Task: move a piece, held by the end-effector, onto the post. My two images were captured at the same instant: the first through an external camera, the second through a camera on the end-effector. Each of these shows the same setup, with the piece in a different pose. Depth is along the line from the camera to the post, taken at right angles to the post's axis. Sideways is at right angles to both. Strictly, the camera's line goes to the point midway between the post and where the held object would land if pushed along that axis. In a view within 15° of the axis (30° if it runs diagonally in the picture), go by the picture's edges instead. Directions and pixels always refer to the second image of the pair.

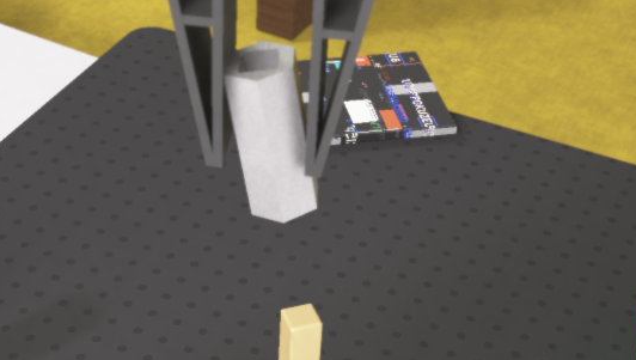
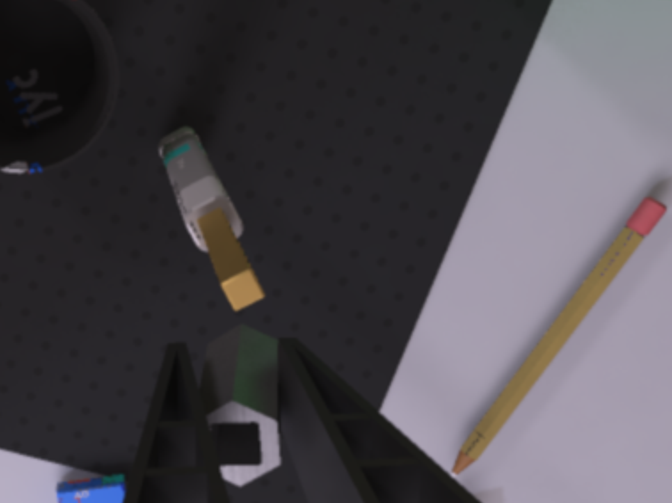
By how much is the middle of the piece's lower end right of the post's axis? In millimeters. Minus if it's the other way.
-4.3
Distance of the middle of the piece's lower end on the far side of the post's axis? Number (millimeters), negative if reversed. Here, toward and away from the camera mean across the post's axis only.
0.3
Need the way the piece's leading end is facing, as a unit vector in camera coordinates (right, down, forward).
[0.19, -0.33, 0.92]

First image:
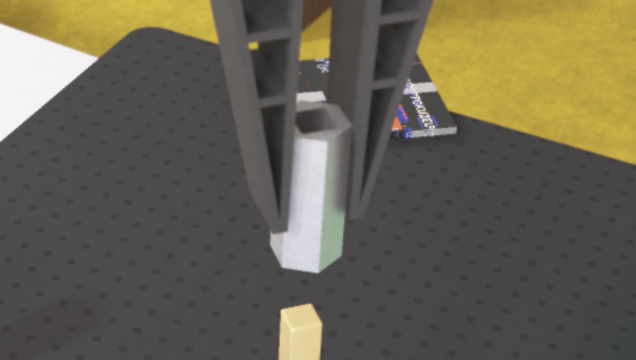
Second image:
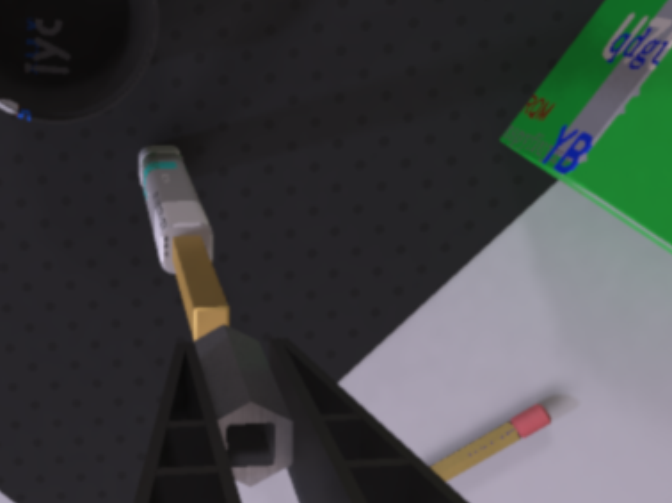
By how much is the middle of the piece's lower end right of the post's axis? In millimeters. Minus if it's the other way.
0.0
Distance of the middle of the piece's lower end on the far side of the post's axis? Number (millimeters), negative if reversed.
0.0
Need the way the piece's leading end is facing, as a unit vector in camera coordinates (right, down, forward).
[0.00, -0.33, 0.94]

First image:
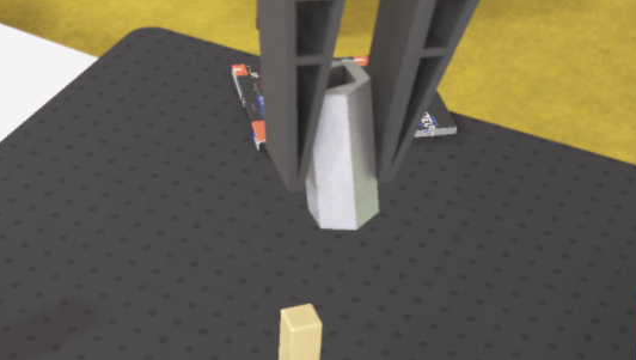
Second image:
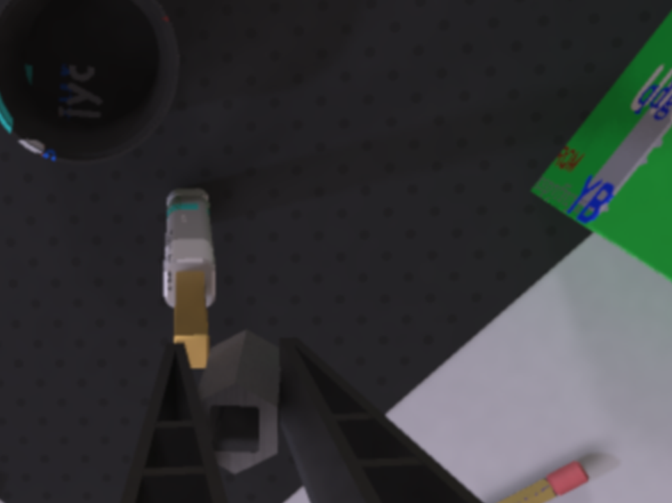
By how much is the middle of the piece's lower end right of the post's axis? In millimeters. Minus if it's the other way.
9.2
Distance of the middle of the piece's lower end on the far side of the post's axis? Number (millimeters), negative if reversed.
-3.8
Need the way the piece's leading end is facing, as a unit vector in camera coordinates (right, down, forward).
[0.22, -0.21, 0.95]
